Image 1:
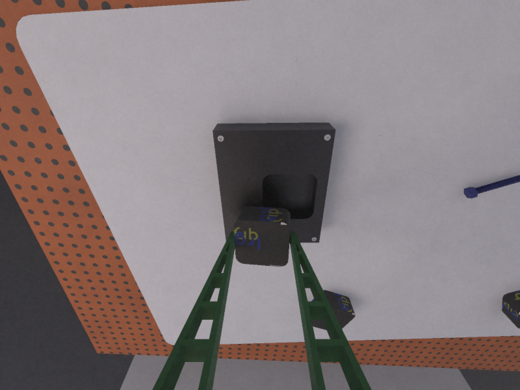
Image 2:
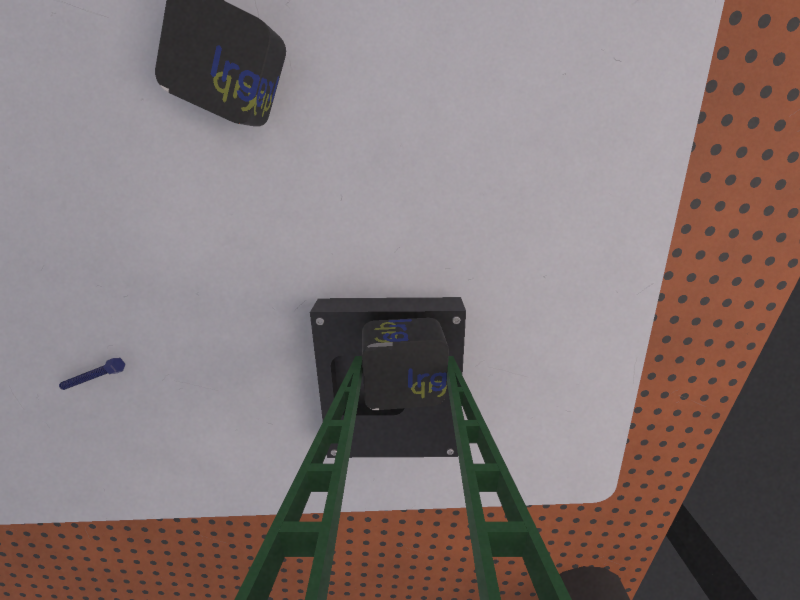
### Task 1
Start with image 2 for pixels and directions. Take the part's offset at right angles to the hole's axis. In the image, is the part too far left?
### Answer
No
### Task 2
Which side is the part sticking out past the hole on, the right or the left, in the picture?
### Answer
right
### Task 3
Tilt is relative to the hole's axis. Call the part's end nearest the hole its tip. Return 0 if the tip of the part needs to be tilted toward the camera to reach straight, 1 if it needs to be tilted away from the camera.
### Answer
1
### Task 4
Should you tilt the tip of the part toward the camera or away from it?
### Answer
away
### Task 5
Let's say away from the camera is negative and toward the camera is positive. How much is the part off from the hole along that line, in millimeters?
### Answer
+30.5 mm
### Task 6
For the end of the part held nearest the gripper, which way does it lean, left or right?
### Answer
right
